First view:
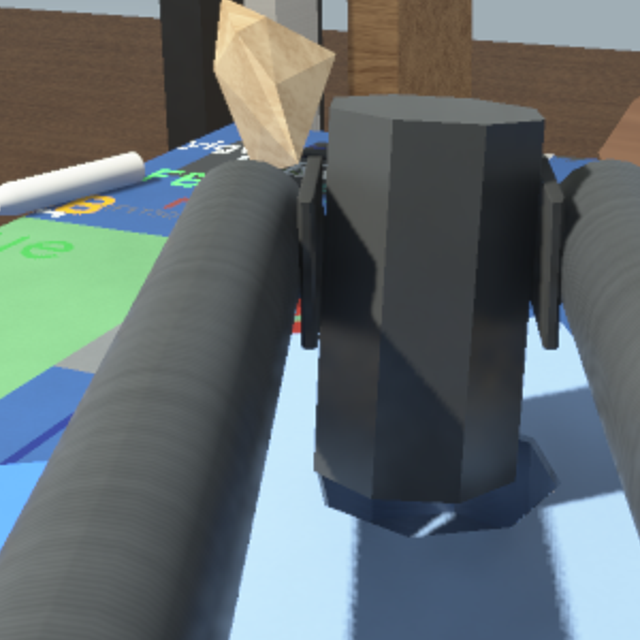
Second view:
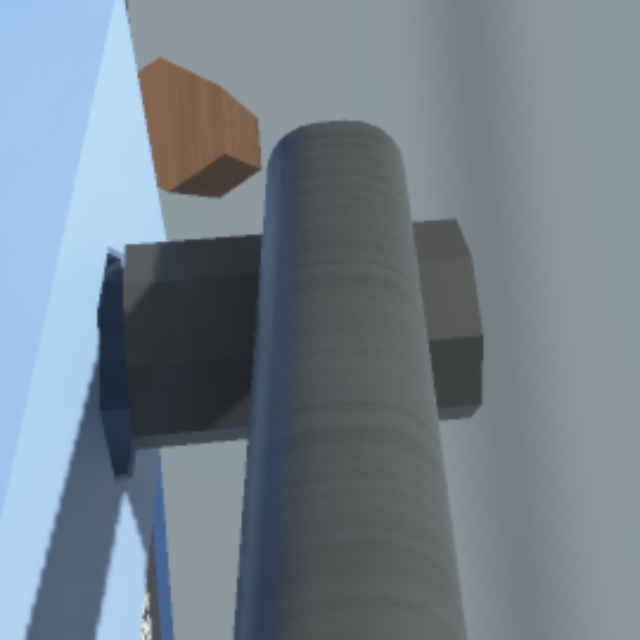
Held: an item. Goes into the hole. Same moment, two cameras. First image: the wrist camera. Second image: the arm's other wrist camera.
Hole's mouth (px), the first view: [434, 470]
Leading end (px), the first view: [413, 459]
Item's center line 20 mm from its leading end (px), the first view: [425, 278]
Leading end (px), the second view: [130, 346]
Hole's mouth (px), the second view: [120, 363]
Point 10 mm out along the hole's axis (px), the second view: [209, 356]
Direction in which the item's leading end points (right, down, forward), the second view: [-0.99, 0.06, -0.11]
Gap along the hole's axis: 1 mm
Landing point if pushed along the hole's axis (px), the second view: [117, 348]
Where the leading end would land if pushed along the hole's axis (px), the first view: [413, 472]

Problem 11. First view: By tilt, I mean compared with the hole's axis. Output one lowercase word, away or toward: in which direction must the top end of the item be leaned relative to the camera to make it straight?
toward

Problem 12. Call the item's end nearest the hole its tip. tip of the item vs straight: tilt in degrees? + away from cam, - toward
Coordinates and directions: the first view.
-6°

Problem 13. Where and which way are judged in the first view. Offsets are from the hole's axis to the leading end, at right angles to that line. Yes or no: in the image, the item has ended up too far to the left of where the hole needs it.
Yes

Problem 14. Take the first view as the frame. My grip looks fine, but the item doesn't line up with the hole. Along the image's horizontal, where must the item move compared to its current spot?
To the right of it.

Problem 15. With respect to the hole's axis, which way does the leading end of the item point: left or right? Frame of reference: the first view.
Left

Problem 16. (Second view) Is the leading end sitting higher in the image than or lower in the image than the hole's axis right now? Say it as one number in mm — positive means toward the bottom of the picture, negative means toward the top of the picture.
-2

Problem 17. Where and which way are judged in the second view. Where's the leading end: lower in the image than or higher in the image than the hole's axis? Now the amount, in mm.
2 mm higher
